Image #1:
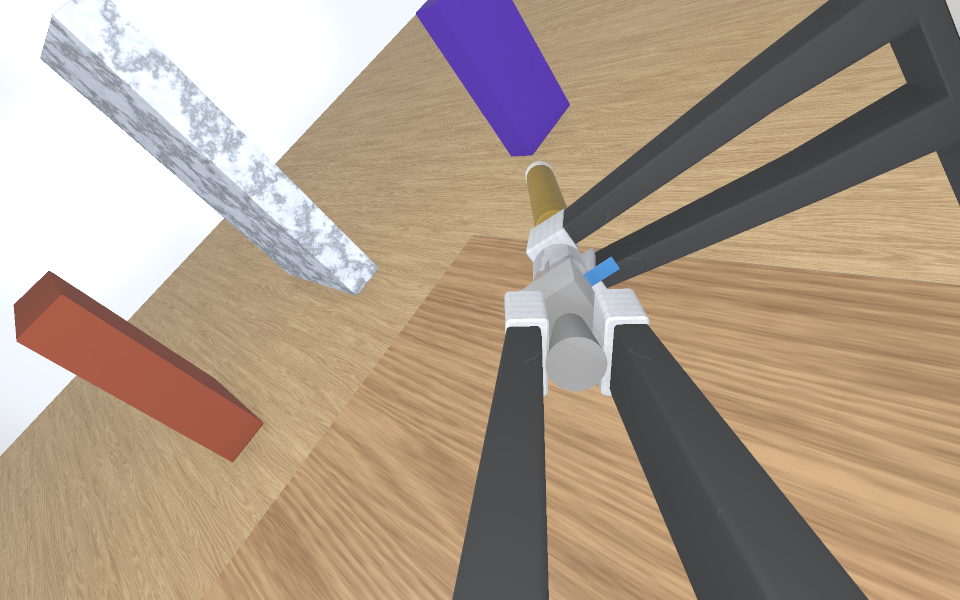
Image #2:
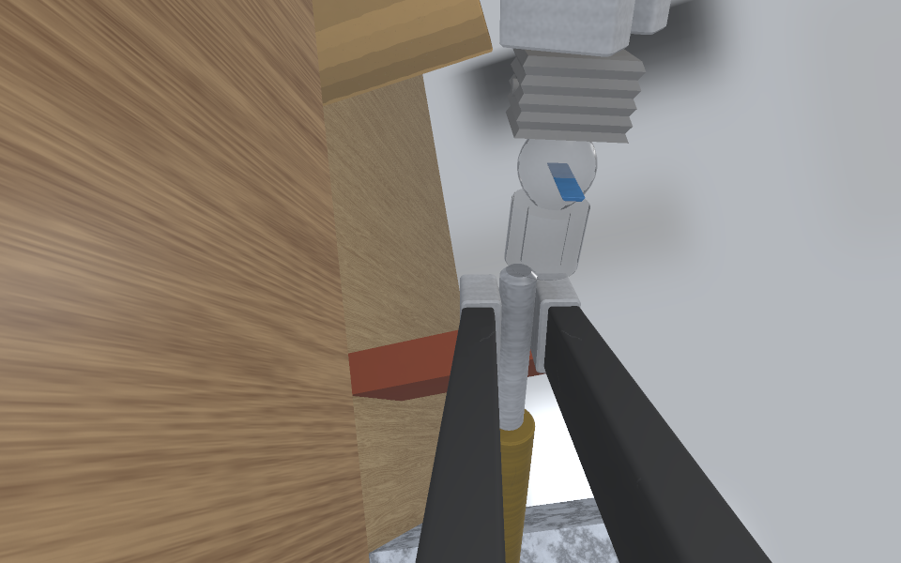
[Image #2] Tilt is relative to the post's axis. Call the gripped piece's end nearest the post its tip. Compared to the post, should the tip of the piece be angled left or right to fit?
Right.

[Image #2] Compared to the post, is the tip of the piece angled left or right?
Left.

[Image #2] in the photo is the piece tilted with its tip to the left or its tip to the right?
left

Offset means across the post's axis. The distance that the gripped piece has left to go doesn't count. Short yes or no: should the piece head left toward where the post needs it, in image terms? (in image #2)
Yes

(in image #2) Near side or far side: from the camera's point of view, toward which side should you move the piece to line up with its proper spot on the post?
Near side

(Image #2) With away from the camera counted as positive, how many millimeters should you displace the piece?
-1.3 mm
